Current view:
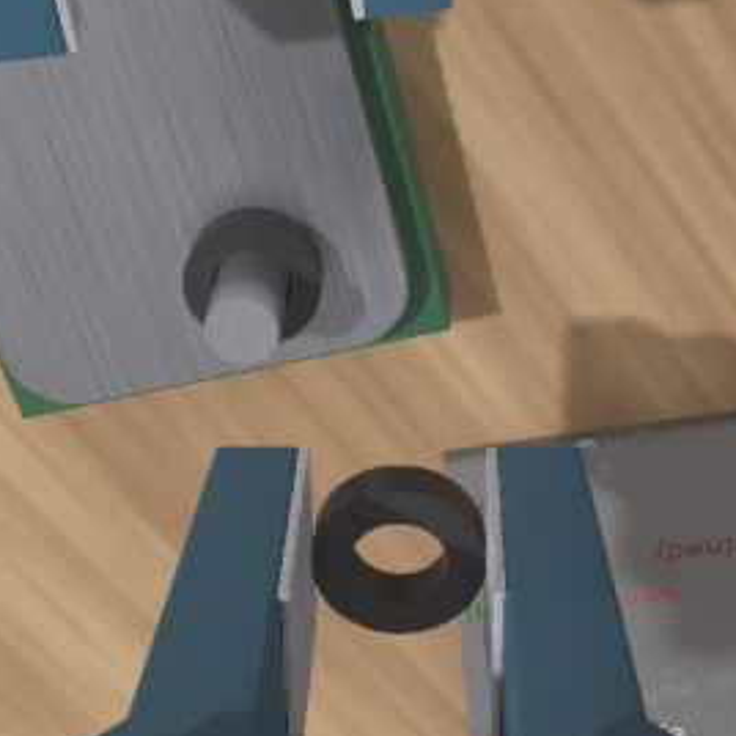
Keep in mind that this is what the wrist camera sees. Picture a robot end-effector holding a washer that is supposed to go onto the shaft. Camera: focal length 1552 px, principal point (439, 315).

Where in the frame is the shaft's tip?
(241, 331)

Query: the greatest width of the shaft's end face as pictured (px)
75 px

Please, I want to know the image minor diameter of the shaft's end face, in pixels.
65 px

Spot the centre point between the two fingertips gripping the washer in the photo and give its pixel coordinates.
(399, 533)

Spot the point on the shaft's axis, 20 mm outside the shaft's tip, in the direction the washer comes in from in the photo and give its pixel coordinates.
(219, 424)

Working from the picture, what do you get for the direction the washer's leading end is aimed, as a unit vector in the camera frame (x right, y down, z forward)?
[0.00, -0.47, 0.88]

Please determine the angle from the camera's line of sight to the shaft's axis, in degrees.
29°

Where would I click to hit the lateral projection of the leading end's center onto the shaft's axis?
(205, 486)

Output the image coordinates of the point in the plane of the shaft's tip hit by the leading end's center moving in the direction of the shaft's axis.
(405, 375)

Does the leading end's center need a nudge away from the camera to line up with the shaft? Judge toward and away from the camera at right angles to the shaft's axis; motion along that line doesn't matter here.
no

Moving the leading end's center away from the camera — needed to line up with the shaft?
no

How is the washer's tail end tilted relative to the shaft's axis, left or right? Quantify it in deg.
0°

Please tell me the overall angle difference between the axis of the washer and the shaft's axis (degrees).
0°
